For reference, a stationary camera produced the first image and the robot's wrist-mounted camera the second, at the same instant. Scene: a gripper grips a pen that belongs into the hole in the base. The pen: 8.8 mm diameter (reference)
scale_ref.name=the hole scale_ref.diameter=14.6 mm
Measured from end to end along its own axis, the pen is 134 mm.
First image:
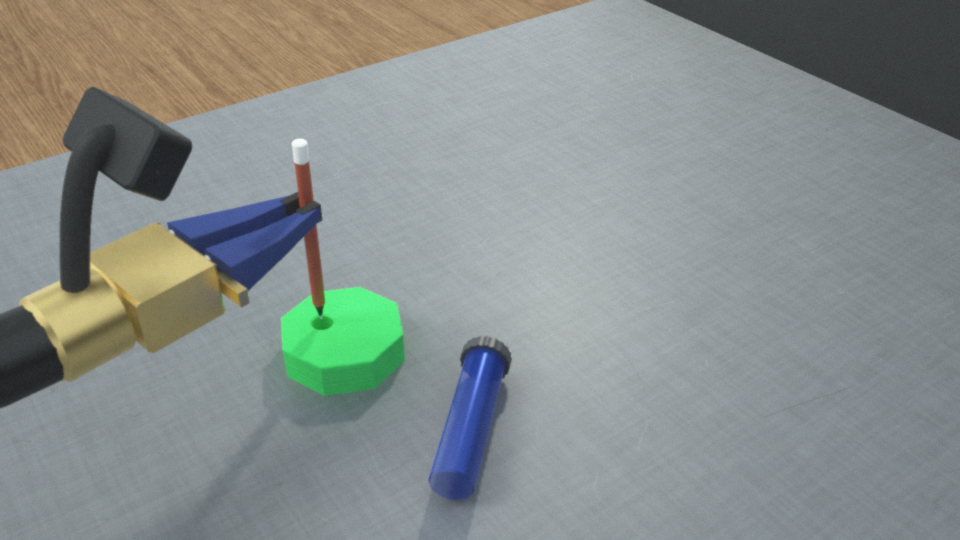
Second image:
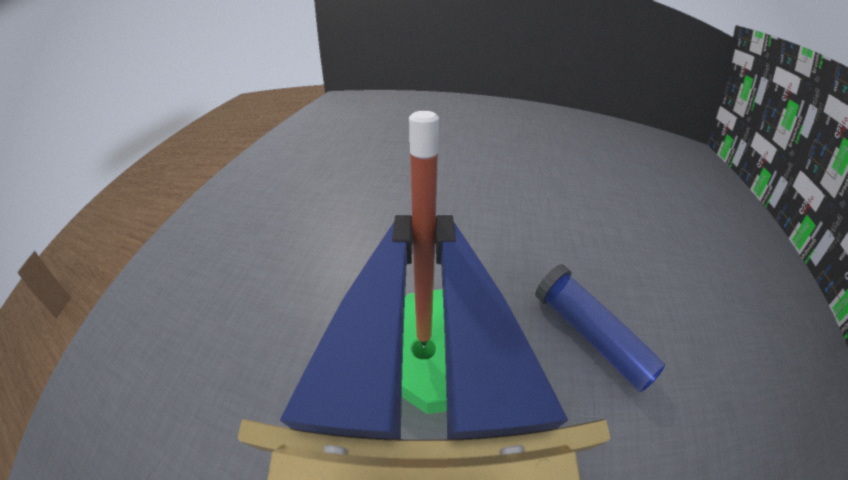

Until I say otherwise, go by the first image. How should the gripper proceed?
It's lined up and straight, so slide it straight in.
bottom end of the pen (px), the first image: (320,318)
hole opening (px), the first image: (322,322)
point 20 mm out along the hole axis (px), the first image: (319,298)
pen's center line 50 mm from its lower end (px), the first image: (313,258)
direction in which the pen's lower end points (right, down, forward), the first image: [-0.01, 0.79, 0.61]
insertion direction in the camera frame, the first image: [0.00, 0.79, 0.61]
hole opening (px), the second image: (424,348)
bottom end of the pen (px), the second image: (424,346)
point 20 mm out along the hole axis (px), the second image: (423,331)
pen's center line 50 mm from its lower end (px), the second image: (424,295)
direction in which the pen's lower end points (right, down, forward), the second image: [0.00, 0.74, 0.67]
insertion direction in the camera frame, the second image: [0.01, 0.74, 0.67]
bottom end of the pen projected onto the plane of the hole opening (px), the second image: (424,349)
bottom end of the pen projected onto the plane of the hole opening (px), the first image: (321,322)

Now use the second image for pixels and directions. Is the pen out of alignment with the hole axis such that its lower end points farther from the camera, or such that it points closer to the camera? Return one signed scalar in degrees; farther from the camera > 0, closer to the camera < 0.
0
